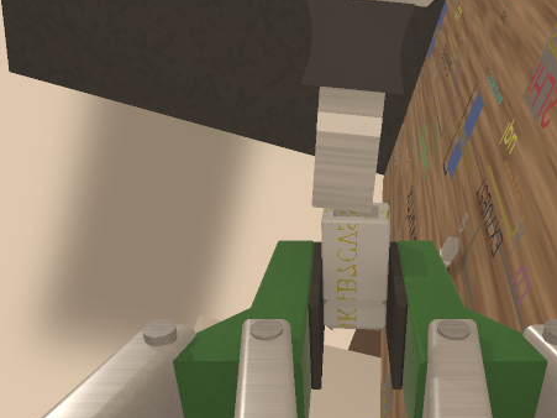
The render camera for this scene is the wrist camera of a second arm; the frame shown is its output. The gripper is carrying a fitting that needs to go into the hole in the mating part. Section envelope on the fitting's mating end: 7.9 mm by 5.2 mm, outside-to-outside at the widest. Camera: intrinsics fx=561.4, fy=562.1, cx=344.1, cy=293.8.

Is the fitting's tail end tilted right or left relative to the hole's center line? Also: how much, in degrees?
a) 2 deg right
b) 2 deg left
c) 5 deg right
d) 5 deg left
c
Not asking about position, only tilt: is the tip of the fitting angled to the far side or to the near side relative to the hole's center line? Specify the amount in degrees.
Near side, 5 deg
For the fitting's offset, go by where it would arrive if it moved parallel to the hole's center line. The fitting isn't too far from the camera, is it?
No, it isn't.
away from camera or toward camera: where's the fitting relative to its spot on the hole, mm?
toward camera, 24.4 mm
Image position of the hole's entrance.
[356, 210]
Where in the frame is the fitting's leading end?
[342, 204]
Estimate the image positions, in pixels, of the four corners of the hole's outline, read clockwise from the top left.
[335, 205], [378, 205], [378, 217], [333, 216]
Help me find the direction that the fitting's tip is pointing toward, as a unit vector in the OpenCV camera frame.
[-0.09, 0.90, 0.43]
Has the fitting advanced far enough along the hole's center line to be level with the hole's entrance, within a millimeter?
No
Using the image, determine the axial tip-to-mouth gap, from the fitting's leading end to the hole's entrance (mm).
10.8 mm
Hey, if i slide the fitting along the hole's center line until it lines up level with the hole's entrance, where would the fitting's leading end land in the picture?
[342, 274]
